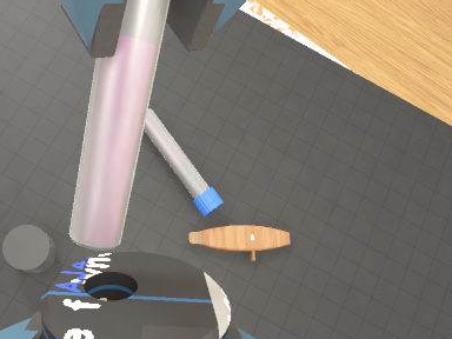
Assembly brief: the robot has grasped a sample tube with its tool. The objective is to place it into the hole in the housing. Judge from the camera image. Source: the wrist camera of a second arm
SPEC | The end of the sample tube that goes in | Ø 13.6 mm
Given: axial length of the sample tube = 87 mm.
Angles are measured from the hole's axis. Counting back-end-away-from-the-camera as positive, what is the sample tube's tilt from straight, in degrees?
4 degrees

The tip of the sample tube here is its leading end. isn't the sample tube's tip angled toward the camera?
yes

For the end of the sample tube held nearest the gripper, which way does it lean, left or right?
right

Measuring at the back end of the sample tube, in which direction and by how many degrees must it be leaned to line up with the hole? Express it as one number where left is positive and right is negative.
+9°

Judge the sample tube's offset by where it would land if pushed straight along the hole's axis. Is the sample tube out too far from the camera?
Yes

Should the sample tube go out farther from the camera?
No

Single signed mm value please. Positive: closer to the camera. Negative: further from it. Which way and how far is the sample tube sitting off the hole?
-3

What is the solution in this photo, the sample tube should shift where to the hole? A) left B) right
B
